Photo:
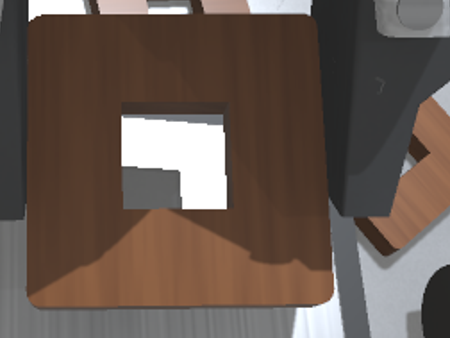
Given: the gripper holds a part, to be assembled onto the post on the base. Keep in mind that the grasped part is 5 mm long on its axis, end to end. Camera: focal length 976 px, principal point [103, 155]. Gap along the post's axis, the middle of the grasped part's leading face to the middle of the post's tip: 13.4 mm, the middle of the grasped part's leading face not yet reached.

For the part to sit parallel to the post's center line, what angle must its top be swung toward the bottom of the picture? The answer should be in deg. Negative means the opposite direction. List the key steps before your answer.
Bottom at [172, 164]
10 mm back along its center line: [180, 145]
If it were straight, that would be at [200, 129]
The difference has a component of 15.9 px toward the bottom of the picture
At about 8.06 px/mm, that's 15.9 / 8.06 = 2.0 mm
Its top leans asin(2.0 / 10) = 12° that way, so its bottom points toward the top of the picture
So: -12
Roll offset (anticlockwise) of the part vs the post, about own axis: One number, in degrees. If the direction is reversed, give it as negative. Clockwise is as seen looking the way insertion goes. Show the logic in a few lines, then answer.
Across its bottom, its midline runs from [29, 165] to [315, 163]
Matched to the post, that would run from [29, 165] to [315, 164]
So it's rolled about 0°
So: 0
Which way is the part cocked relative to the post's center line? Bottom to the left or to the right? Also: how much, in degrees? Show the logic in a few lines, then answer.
Bottom at [172, 164]
10 mm back along its center line: [180, 145]
If it were straight, that would be at [200, 129]
The difference has a component of 19.1 px to the left
At about 8.52 px/mm, that's 19.1 / 8.52 = 2.2 mm
Its top leans asin(2.2 / 10) = 13° that way, so its bottom points to the right
So: Right, 13°
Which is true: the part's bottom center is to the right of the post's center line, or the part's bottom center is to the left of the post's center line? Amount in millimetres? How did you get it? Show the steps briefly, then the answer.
Bottom at [172, 164], post at [141, 205]
Gap along the axis ≈ 13.4 mm
Pushed straight on, it lands at [141, 204]
Its miss has a component of 0.4 px to the right
Scale that way ≈ 7.22 px/mm
Offset = 0.4 / 7.22 = 0.1 mm
So: Right, 0.1 mm
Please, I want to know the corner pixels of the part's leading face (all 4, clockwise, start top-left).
[30, 30], [306, 29], [324, 307], [28, 310]
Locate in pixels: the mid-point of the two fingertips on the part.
[174, 182]
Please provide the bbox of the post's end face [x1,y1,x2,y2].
[103, 168, 179, 243]
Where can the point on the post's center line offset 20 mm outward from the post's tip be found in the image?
[190, 143]
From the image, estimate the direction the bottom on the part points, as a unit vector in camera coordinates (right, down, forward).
[-0.02, 0.23, 0.97]
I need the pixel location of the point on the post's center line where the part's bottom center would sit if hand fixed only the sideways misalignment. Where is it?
[172, 166]
